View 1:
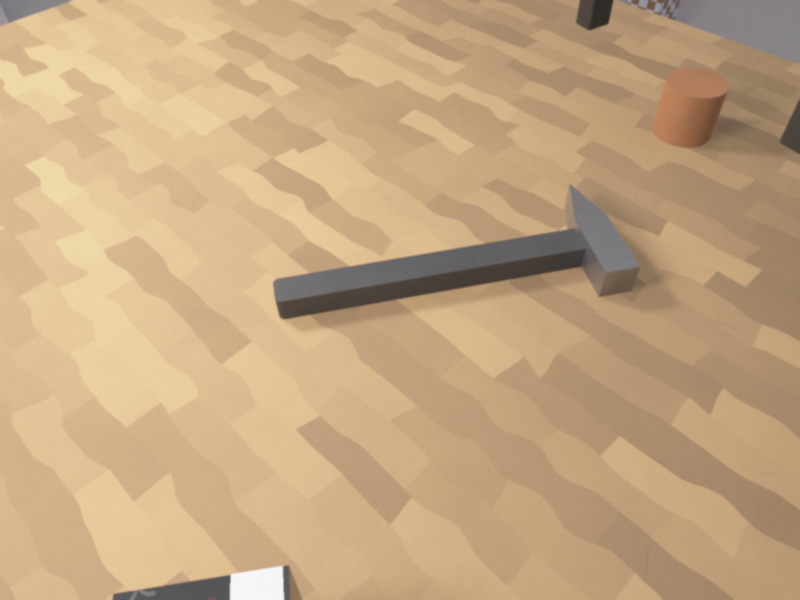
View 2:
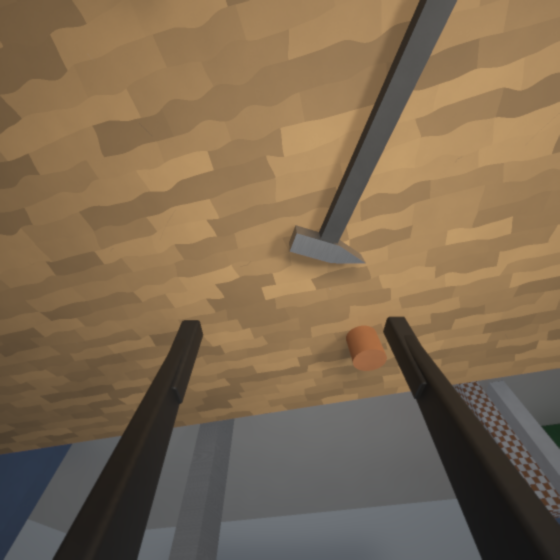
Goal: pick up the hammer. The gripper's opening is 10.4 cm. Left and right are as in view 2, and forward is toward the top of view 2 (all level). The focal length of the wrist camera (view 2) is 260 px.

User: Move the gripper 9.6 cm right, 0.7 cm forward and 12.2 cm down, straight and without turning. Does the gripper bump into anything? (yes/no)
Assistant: no

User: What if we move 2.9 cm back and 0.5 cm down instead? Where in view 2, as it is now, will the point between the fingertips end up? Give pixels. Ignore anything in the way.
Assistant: (291, 352)

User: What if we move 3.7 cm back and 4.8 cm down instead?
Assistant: (288, 316)

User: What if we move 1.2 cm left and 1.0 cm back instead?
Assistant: (273, 338)

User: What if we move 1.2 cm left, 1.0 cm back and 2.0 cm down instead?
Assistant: (272, 316)

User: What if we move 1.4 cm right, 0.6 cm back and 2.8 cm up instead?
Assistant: (325, 375)

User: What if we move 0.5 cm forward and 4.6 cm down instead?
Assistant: (289, 274)

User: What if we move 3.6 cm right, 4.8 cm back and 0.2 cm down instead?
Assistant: (343, 374)

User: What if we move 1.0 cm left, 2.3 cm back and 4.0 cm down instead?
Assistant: (276, 310)
